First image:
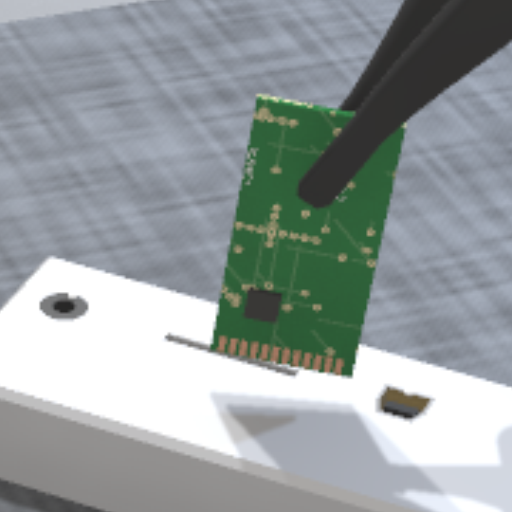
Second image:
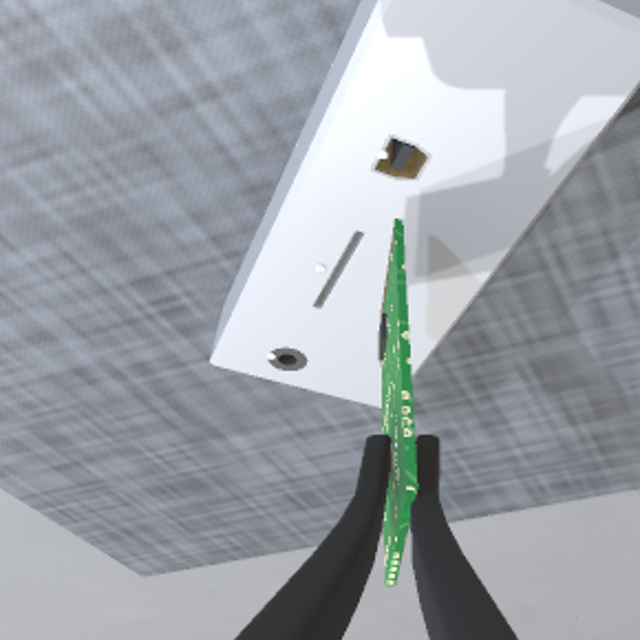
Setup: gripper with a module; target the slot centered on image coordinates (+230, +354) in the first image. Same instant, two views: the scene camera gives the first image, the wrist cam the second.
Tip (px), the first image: (281, 362)
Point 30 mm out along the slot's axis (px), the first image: (239, 220)
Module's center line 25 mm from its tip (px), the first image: (302, 255)
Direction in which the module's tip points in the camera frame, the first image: [-0.15, 0.84, 0.53]
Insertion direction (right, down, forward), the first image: [-0.06, 0.88, 0.47]
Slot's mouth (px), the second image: (337, 272)
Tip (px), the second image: (391, 269)
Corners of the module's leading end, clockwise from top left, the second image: (394, 218), (402, 218), (387, 316), (380, 315)
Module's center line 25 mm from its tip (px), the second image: (394, 367)
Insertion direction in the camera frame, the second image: [0.00, -0.69, 0.73]
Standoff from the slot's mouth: 6.8 mm
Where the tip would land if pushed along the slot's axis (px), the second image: (392, 244)
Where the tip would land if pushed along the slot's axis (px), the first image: (278, 392)

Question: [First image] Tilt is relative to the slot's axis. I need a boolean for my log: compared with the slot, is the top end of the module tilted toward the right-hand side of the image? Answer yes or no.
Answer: yes

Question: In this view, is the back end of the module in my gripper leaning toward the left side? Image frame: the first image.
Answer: No

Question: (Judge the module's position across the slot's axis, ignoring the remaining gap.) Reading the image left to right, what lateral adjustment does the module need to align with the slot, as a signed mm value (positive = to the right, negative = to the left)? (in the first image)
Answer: -9.7 mm

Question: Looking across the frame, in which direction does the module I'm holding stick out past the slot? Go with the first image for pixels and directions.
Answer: To the right.

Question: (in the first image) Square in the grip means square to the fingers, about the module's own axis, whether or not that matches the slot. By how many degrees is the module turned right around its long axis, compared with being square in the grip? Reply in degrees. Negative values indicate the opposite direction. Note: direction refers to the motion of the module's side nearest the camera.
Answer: -9

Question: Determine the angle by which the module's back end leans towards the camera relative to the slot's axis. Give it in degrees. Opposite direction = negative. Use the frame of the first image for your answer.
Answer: 4

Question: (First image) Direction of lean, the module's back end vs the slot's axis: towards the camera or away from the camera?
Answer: Towards

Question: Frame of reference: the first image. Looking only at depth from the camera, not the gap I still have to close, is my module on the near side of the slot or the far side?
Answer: It's on the near side.

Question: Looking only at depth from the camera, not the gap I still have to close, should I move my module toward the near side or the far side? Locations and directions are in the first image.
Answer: Toward the far side.

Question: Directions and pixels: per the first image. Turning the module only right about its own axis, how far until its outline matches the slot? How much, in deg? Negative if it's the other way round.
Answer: -16

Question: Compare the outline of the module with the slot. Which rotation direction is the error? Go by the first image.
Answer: Counterclockwise

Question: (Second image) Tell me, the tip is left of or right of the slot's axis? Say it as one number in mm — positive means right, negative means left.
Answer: 10.8

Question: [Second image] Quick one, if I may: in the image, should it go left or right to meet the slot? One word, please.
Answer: left

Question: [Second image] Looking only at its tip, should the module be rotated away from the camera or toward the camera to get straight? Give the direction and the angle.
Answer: Toward the camera, 6°

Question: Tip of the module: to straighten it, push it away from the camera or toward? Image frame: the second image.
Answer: Toward
